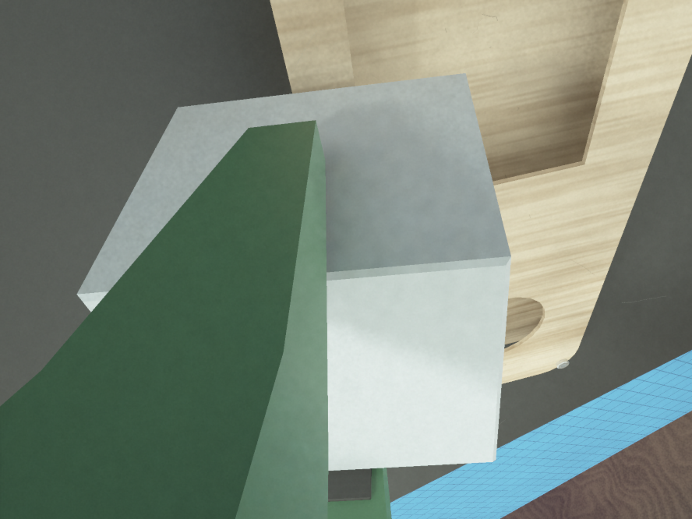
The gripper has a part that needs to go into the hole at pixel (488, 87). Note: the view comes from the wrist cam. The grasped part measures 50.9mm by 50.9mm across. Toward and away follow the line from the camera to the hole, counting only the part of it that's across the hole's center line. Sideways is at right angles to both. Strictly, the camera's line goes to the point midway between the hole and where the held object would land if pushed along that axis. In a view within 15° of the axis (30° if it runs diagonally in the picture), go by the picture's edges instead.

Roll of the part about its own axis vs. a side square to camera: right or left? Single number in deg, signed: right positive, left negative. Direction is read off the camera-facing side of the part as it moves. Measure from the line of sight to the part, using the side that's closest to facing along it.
-13.5
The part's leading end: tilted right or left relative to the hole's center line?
right
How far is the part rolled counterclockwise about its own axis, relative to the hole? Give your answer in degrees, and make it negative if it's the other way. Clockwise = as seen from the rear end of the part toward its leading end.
1.5
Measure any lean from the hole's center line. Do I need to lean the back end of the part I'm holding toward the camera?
No.
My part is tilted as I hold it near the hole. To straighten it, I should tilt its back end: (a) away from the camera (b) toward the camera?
a
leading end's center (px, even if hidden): (343, 203)
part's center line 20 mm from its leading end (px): (338, 272)
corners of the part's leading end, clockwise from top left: (183, 108), (461, 75), (464, 275), (262, 292)
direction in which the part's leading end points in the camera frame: [0.00, -0.72, 0.69]
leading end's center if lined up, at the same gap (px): (511, 121)
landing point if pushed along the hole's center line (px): (333, 165)
